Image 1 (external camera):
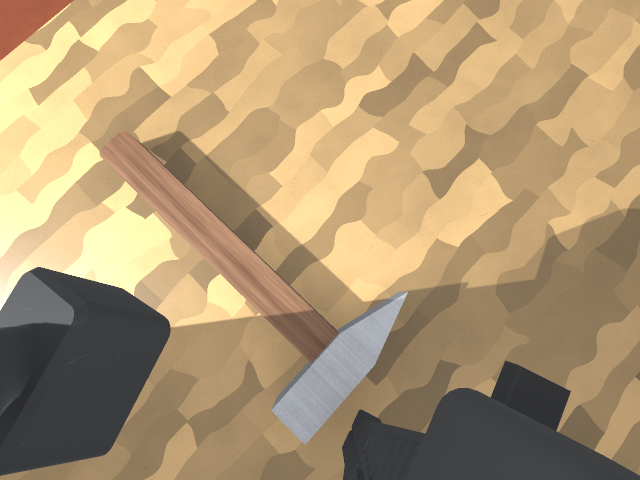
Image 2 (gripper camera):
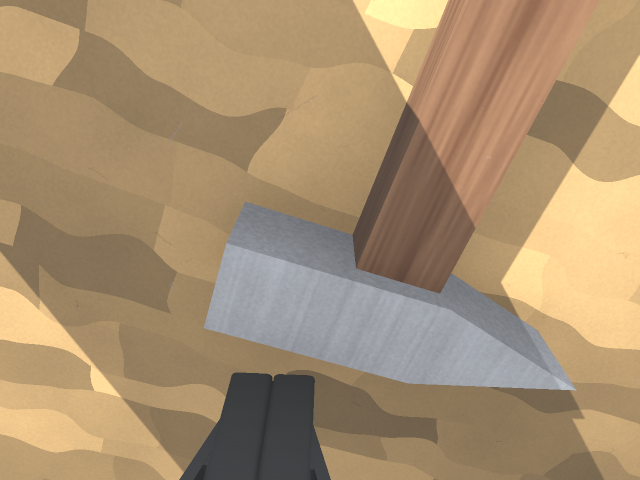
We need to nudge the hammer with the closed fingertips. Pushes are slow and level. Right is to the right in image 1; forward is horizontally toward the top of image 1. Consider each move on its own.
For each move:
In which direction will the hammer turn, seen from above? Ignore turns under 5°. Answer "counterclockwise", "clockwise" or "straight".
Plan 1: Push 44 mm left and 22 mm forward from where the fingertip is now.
clockwise
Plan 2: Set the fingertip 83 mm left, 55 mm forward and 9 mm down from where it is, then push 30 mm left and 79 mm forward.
clockwise
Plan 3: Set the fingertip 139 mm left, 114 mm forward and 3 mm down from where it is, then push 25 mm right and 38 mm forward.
clockwise
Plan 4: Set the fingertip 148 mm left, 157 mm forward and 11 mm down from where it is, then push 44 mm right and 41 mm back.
straight
